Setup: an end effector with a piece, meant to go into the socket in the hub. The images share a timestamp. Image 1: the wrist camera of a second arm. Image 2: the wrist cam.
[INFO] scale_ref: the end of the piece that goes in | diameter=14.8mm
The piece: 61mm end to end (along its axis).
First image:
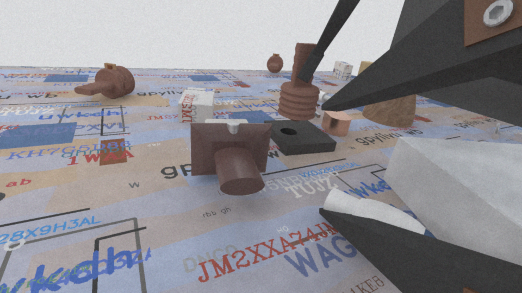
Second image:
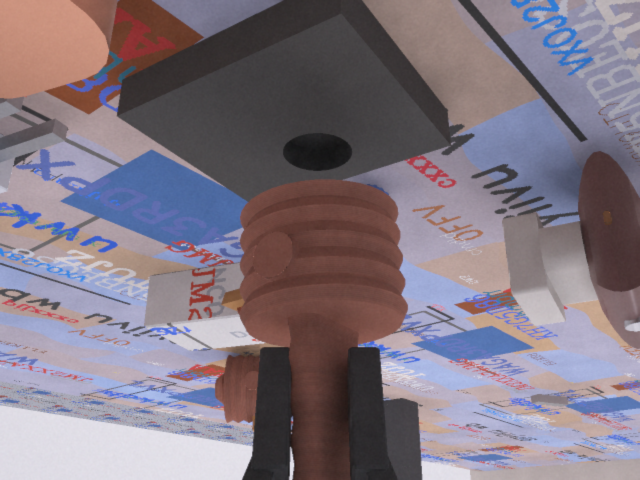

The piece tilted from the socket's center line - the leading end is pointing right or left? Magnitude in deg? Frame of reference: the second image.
2° left

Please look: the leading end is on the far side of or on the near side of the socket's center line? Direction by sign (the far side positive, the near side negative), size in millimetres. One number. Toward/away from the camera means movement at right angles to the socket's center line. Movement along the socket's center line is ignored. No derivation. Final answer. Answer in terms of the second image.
-3.6

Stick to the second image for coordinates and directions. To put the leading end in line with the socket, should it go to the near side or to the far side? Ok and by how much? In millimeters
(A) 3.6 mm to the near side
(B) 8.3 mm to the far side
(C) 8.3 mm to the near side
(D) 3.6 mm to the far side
D
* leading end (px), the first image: (295, 119)
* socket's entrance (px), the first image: (288, 131)
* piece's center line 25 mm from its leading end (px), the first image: (299, 91)
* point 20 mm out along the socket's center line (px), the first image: (292, 109)
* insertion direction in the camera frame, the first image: [-0.11, 0.89, 0.45]
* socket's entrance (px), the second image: (317, 152)
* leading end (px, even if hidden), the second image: (318, 193)
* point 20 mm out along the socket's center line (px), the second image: (317, 234)
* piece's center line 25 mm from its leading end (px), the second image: (323, 307)
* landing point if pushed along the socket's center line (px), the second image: (318, 143)
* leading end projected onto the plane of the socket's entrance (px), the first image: (292, 132)

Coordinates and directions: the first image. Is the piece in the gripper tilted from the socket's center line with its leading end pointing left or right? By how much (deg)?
1° right
